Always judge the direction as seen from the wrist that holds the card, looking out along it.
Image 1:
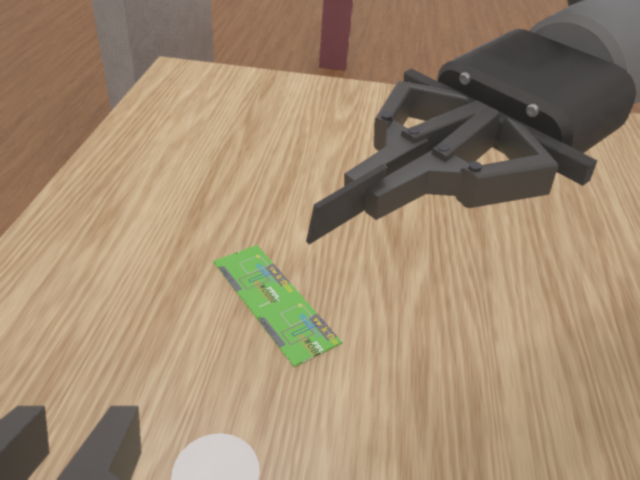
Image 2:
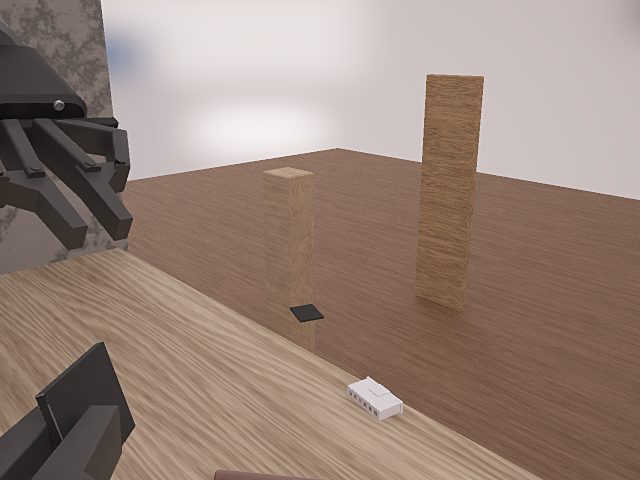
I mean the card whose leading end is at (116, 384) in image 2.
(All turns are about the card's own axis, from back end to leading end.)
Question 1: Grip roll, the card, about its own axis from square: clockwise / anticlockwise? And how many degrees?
17° anticlockwise
